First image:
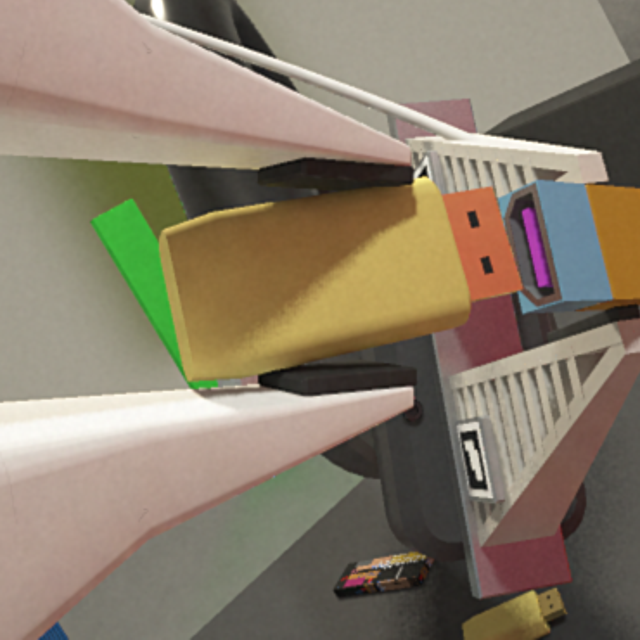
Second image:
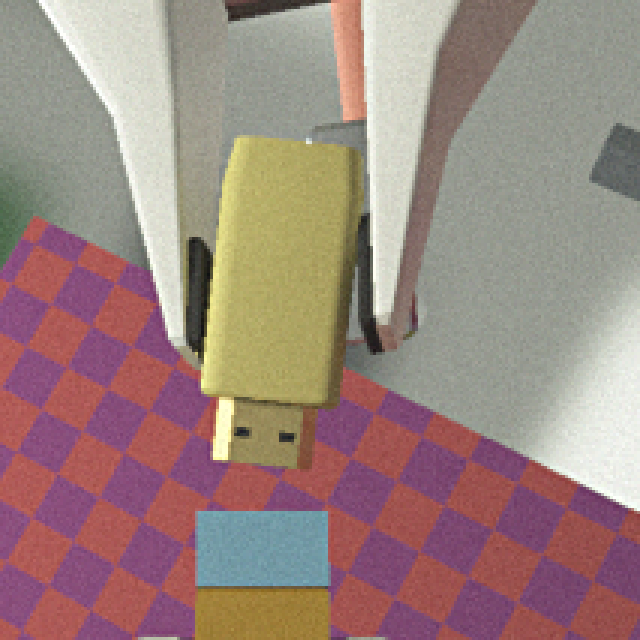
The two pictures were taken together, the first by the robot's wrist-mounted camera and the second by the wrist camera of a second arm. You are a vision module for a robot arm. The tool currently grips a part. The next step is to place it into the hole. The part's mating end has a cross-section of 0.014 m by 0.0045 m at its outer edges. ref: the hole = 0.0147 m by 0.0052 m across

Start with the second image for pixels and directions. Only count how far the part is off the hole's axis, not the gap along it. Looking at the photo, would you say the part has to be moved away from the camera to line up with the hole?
No
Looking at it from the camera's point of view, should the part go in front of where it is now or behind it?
front
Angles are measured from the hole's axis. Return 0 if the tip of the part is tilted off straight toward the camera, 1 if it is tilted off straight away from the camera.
1
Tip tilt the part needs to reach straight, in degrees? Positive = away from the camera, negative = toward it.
-16°
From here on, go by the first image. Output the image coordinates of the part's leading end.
(500, 240)
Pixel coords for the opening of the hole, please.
(529, 247)
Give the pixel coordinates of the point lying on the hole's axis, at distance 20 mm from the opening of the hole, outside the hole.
(419, 244)
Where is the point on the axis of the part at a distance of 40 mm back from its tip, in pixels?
(204, 300)
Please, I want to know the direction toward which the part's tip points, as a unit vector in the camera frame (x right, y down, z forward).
[0.93, -0.17, 0.32]
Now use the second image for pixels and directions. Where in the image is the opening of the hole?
(262, 517)
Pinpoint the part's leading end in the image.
(262, 465)
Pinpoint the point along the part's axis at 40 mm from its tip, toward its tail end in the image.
(295, 177)
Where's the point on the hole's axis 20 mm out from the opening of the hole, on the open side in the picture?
(262, 379)
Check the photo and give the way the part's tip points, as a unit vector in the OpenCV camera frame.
[-0.11, 0.99, 0.08]
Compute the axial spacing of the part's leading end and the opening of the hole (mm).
8.2 mm
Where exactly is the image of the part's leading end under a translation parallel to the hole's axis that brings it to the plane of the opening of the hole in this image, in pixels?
(262, 521)
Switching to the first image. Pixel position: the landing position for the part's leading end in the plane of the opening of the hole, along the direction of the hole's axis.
(543, 241)
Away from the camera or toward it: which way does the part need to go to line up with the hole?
away
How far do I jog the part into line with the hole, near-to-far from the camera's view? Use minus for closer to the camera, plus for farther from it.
+2.4 mm
